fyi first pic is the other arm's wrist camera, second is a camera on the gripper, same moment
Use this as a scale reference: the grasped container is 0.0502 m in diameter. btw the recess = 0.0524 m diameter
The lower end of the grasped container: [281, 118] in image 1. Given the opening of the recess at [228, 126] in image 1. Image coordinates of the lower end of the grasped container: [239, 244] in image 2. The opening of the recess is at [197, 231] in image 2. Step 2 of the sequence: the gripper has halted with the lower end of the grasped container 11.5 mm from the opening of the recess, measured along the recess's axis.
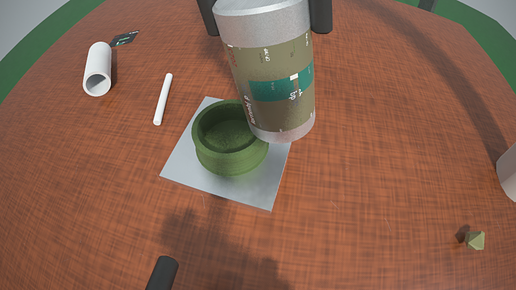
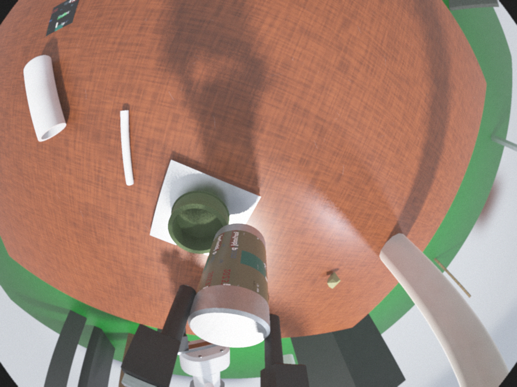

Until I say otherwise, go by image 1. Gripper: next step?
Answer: Tilt the grasped container's tail end 10 degrees right and 4 degrees toward the camera, pivoting on its leading end. Shift the grasped container 42 mm left and 5 mm away from the camera. Then slide it straight in.
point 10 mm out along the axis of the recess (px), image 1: [227, 117]
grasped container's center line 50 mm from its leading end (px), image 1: [272, 63]
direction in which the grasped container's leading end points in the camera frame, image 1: [0.18, 0.60, 0.78]
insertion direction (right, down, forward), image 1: [0.01, 0.57, 0.82]
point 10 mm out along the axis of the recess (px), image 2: [196, 237]
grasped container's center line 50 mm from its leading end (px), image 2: [234, 281]
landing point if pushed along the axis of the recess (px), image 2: [238, 236]
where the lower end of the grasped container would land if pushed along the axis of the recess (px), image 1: [281, 128]
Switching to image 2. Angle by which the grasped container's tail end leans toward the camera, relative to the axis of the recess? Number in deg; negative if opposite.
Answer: 4
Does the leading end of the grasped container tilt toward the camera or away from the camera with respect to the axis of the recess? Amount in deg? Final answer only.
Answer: away, 4 degrees
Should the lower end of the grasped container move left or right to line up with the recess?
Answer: left
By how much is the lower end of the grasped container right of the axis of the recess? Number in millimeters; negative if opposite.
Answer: 42
